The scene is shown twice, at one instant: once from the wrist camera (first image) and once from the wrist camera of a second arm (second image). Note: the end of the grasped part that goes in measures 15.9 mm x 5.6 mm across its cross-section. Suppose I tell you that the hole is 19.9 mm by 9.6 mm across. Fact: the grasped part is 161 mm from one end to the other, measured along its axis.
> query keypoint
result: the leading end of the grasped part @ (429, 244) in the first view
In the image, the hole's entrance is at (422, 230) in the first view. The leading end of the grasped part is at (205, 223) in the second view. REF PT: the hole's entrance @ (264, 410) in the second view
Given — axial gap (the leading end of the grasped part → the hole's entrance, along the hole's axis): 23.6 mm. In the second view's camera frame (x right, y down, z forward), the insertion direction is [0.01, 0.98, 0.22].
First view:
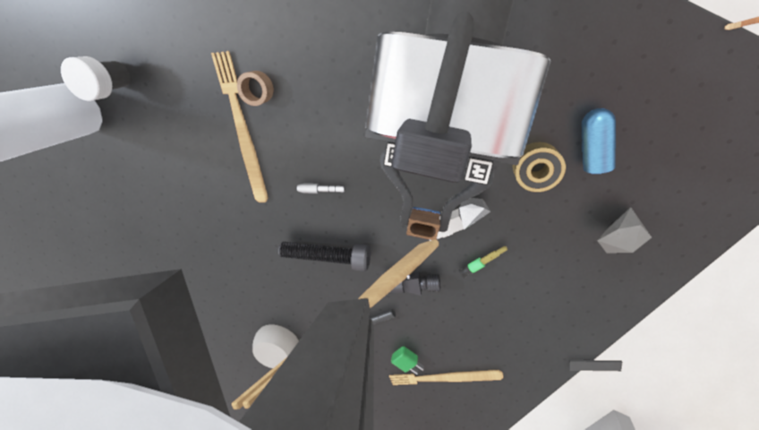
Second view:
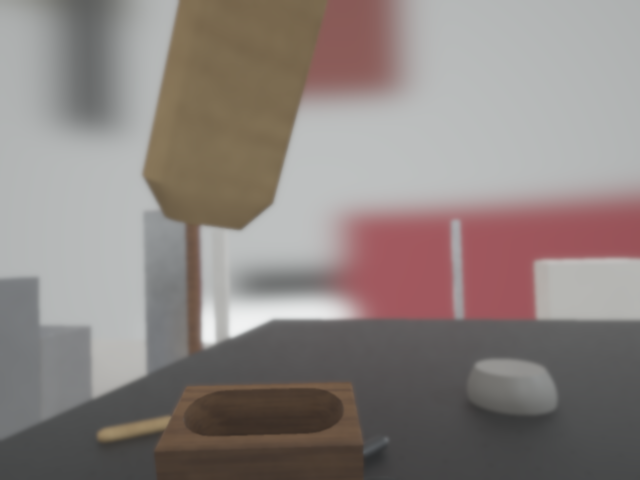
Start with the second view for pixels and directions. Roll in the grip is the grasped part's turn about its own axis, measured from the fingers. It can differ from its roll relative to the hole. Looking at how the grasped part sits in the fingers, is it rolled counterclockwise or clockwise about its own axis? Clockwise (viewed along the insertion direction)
counterclockwise

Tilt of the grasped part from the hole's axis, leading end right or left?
left

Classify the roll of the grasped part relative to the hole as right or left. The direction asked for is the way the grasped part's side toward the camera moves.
right

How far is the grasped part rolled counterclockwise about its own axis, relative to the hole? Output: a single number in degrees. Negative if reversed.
35

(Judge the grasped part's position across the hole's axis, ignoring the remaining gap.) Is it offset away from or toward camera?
Away

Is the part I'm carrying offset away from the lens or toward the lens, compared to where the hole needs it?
It's offset away from the lens.

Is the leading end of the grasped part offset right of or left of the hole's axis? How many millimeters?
6 mm left
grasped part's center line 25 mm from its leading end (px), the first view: (417, 255)
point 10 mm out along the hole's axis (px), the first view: (422, 233)
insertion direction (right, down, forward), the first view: [0.16, -0.24, 0.96]
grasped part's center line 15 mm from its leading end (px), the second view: (236, 94)
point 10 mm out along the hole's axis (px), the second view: (261, 336)
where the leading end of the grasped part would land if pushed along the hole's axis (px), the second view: (217, 403)
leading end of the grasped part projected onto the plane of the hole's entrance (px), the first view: (430, 234)

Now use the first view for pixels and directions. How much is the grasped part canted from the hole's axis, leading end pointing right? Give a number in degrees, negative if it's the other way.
17

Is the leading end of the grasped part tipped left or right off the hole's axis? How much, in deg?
17° right
